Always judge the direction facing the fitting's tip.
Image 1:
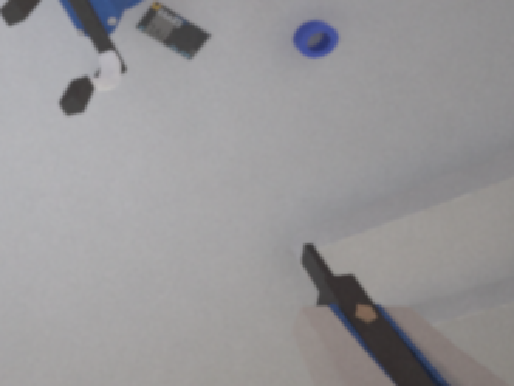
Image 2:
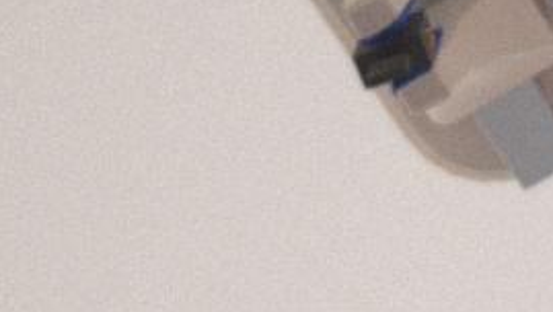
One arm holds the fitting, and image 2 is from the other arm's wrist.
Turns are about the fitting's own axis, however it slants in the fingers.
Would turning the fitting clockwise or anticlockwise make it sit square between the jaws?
Anticlockwise
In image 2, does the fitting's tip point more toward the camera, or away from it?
Toward
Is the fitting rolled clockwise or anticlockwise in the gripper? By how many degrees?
11° clockwise
